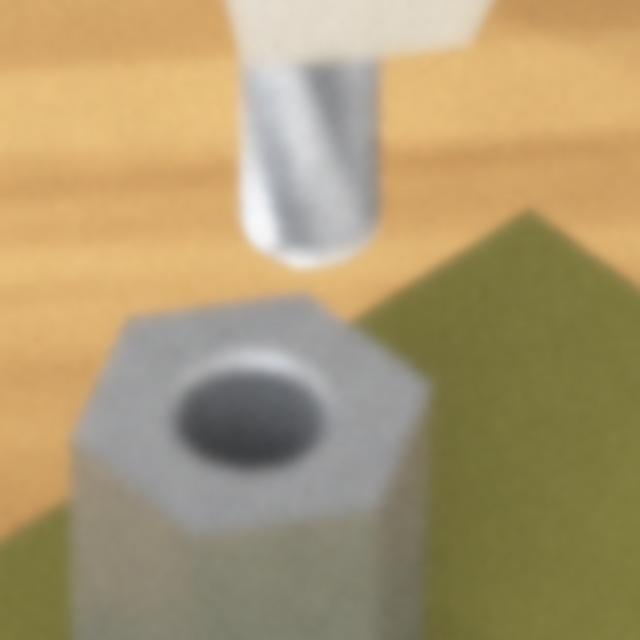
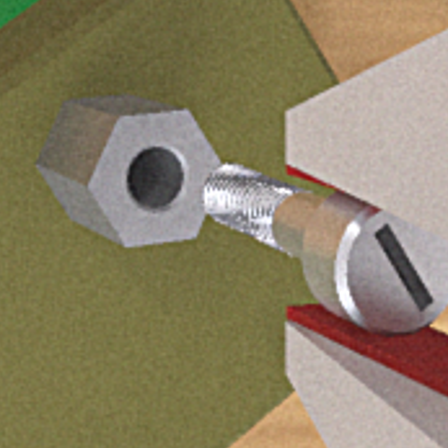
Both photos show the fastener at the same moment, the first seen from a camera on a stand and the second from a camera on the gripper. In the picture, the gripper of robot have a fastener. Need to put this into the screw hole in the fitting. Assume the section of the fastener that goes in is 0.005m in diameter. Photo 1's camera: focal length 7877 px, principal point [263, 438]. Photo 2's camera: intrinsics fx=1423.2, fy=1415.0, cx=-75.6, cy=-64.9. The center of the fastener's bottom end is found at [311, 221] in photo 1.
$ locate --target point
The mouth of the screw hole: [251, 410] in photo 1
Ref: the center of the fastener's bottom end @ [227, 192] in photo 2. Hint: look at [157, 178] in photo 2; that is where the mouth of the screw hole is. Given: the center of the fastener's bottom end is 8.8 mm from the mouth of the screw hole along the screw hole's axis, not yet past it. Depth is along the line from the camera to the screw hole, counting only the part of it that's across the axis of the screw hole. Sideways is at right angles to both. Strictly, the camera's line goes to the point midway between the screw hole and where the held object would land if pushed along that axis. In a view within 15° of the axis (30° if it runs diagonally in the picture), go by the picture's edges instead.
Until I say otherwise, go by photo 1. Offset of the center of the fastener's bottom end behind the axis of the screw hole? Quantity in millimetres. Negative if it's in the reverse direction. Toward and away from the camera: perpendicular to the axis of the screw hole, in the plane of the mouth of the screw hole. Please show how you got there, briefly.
Photo 1: tip at [311, 221], screw hole at [251, 410]
Photo 2: tip at [227, 192], screw hole at [157, 178]
Let g be the gap along the axis, d the offset away from photo 1's camera, and s the offset to the right in photo 1
s ≈ 2.0 mm
In photo 1 it looks 6.7 mm out along the axis: 0.72 g + 0.69 d = 6.7
In photo 2 it looks -0.9 mm across the axis (down is positive): -0.98 d - 0.2 s = -0.9
Solving: g = 8.8 mm, d = 0.5 mm
Answer: 0.5
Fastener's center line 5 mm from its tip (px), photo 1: [311, 117]
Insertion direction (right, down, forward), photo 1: [-0.01, 0.72, 0.69]
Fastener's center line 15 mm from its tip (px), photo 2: [323, 233]
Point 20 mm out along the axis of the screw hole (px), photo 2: [274, 222]
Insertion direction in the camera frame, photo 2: [-0.28, 0.00, 0.96]
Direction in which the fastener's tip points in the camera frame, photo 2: [-0.26, -0.02, 0.97]
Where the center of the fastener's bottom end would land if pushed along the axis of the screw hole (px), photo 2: [179, 174]
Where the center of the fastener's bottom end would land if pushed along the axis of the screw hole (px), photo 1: [308, 401]
